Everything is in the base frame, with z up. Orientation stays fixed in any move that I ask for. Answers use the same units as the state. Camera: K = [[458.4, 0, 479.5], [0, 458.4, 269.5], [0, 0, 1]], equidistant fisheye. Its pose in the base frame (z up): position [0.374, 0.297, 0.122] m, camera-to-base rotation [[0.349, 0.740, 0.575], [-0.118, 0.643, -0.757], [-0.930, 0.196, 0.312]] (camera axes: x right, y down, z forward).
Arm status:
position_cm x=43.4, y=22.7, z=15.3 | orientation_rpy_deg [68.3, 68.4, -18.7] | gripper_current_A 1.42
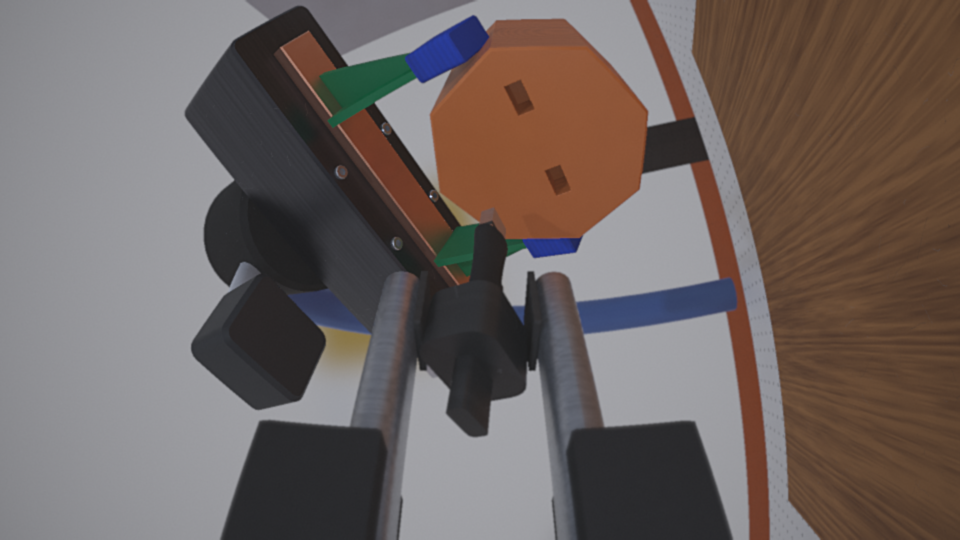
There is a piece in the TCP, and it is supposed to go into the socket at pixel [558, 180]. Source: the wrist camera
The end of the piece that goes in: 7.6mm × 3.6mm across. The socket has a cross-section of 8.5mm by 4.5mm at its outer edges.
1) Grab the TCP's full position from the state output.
x=43.4, y=22.7, z=15.3

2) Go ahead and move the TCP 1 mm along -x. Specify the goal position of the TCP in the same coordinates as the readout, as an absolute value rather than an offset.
x=43.3, y=22.7, z=15.3
